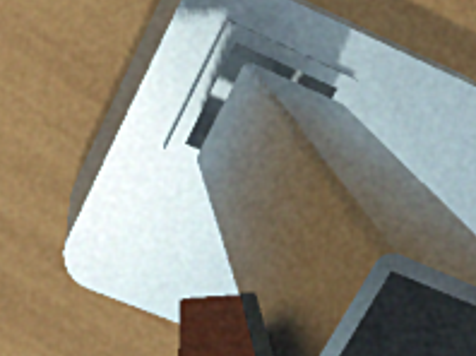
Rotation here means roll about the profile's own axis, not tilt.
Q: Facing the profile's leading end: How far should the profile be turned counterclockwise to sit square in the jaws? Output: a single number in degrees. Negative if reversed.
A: -28
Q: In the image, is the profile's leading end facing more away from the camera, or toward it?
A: away
